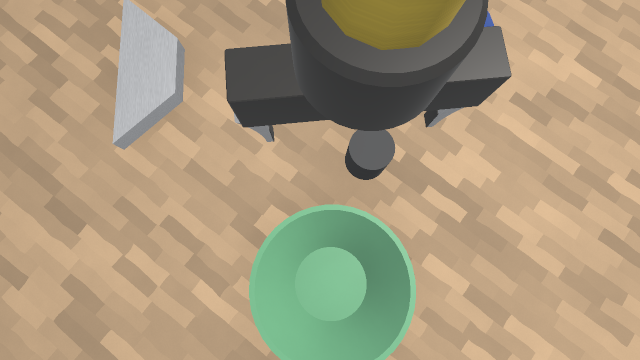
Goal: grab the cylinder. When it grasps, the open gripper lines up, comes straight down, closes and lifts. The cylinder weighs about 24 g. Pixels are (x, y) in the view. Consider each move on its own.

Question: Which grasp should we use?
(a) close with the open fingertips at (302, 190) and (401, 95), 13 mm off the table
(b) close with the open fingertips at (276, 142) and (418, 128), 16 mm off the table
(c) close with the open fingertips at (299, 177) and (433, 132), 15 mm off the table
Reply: (c)
